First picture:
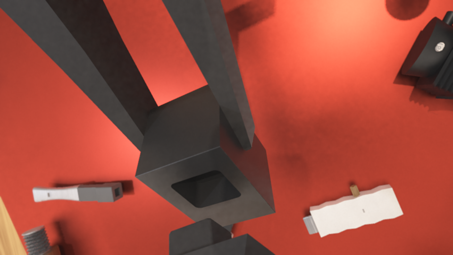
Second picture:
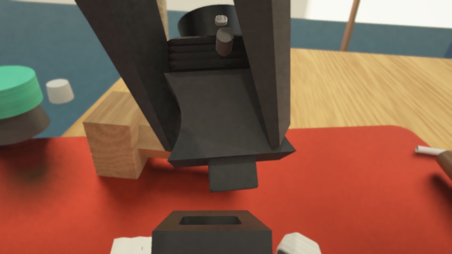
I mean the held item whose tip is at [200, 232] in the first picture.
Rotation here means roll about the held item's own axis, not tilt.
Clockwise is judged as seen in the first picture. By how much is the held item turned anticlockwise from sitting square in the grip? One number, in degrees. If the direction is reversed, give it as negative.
31
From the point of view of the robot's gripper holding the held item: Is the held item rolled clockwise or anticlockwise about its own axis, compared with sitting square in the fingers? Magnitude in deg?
31 degrees anticlockwise
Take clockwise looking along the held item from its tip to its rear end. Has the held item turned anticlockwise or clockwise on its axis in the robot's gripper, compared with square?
clockwise
